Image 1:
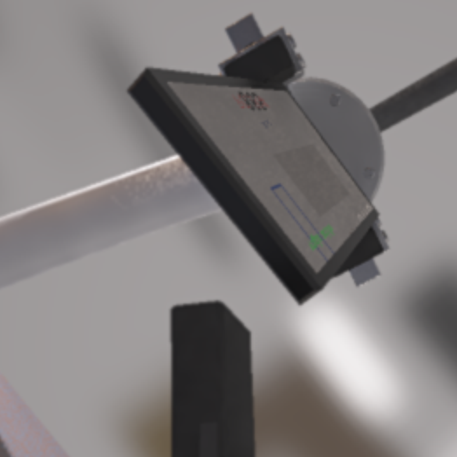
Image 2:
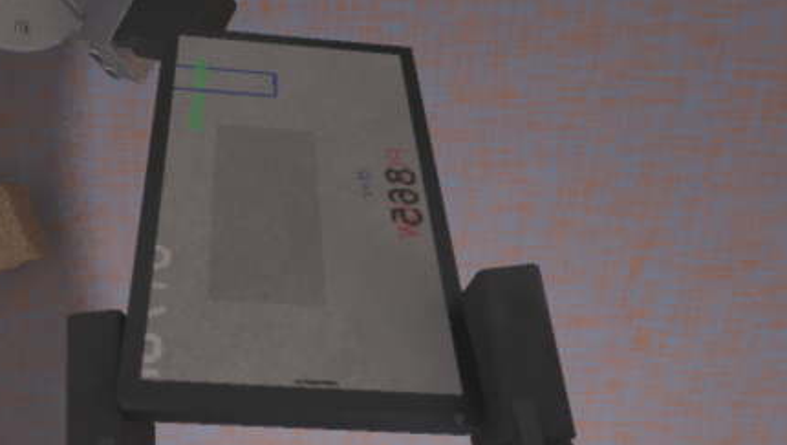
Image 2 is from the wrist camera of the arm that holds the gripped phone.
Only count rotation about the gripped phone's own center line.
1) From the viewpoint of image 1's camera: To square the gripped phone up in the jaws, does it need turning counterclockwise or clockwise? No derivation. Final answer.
Clockwise
